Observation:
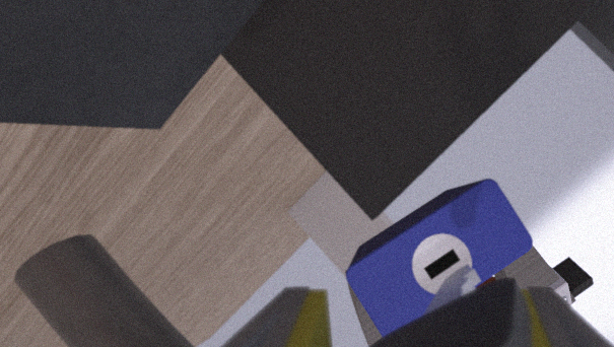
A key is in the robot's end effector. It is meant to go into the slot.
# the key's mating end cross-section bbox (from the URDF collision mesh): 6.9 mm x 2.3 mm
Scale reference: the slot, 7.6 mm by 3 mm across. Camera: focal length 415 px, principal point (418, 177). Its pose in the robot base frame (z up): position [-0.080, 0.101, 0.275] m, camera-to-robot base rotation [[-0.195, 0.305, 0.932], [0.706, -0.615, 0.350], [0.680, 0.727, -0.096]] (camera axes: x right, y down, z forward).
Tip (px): (466, 271)
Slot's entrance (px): (442, 264)
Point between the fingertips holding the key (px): (418, 338)
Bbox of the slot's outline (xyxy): [423, 248, 460, 280]
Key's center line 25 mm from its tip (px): (440, 326)
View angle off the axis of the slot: 11.5°
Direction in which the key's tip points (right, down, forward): [0.25, -0.07, 0.96]

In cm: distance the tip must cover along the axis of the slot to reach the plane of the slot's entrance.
Hard to tell from nearly end-on: about 0.5 to 1.6 cm. A look from the side would settle it.
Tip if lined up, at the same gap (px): (450, 271)
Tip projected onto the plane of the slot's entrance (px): (456, 264)

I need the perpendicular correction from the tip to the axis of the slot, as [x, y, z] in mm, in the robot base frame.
[0.3, -2.2, -2.1]

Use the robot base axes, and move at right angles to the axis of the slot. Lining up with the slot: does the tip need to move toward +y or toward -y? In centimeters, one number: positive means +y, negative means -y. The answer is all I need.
-0.2

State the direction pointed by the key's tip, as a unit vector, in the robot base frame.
[0.83, 0.56, 0.03]

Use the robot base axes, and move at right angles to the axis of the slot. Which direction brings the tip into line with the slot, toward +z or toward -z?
-z

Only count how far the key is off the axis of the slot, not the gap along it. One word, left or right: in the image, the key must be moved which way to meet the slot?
left

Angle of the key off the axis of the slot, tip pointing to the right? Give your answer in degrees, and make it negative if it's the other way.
20.2

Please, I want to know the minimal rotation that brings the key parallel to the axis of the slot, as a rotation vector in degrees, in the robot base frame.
[-4, 7, -21]

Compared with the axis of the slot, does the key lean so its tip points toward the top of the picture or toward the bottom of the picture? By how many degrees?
Up, 8.5°

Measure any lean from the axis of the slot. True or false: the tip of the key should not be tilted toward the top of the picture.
True
